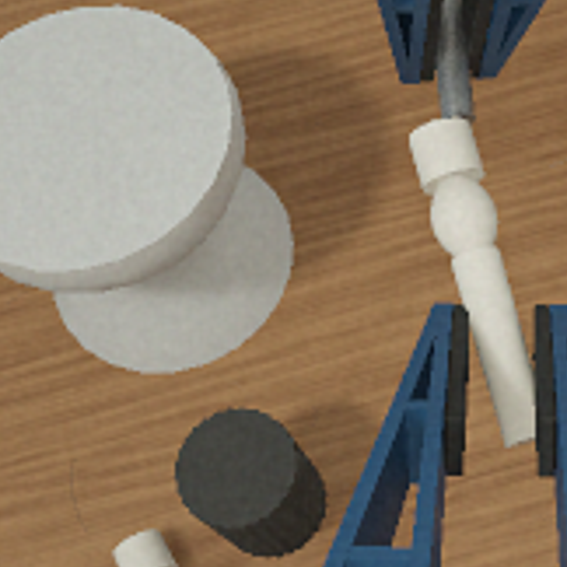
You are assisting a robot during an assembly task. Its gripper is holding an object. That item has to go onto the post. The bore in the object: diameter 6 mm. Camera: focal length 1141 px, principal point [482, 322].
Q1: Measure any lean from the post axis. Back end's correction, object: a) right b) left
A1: b

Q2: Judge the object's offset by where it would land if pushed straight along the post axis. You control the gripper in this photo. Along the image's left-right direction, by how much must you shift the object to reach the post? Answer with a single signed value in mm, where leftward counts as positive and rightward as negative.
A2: -3.3 mm
